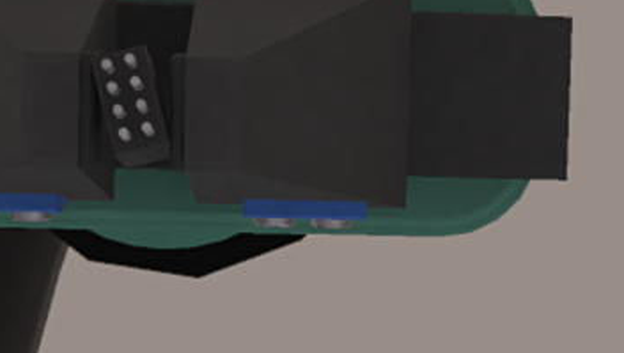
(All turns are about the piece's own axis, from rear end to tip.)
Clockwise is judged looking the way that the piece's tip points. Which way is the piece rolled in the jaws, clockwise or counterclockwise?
clockwise

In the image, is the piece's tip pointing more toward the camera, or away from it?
toward
